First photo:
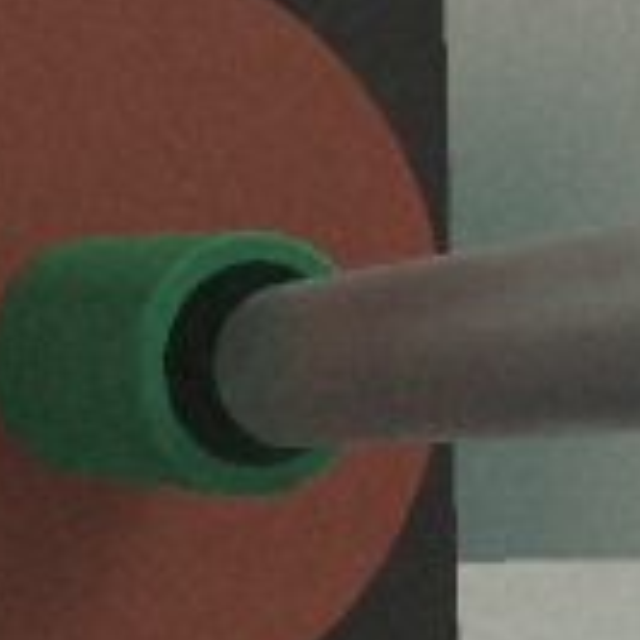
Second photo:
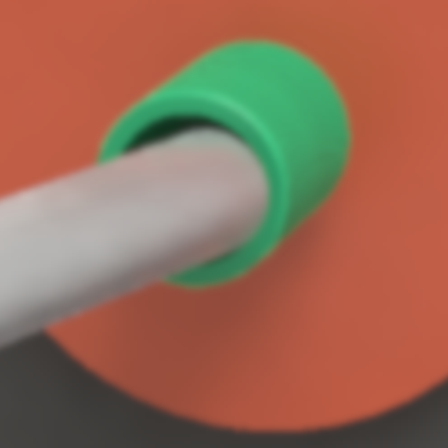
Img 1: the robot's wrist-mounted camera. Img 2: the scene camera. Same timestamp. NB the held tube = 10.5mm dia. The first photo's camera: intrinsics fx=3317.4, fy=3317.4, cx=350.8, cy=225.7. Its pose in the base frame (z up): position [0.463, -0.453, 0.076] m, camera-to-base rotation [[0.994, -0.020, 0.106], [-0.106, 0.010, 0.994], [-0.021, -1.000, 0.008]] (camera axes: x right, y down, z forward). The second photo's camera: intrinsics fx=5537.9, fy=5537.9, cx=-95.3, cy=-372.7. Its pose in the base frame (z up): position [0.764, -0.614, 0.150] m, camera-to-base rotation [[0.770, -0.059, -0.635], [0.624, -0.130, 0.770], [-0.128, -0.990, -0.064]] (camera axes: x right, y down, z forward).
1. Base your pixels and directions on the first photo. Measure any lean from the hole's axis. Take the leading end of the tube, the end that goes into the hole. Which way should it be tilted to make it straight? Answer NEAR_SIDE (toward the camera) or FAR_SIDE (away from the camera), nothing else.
NEAR_SIDE
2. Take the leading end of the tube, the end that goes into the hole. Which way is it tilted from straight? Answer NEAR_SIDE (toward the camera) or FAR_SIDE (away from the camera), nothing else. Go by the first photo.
FAR_SIDE
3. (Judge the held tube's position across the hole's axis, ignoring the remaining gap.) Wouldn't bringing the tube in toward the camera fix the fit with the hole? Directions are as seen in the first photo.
Yes
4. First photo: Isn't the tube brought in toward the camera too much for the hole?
No
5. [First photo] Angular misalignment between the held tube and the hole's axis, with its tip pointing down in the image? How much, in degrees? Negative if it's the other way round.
3
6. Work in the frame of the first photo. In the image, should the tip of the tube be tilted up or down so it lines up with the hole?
up
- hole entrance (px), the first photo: (258, 364)
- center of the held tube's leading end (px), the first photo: (292, 366)
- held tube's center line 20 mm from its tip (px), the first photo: (405, 353)
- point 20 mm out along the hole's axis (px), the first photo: (410, 370)
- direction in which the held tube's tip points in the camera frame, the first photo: [-0.35, 0.08, 0.93]
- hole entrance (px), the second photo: (189, 189)
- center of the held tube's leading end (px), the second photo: (209, 192)
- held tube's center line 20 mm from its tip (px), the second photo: (119, 226)
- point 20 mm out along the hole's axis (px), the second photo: (131, 237)
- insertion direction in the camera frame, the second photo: [0.29, -0.10, 0.95]
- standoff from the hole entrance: 0.9 mm
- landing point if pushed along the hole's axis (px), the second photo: (212, 189)
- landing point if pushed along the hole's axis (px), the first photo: (285, 365)
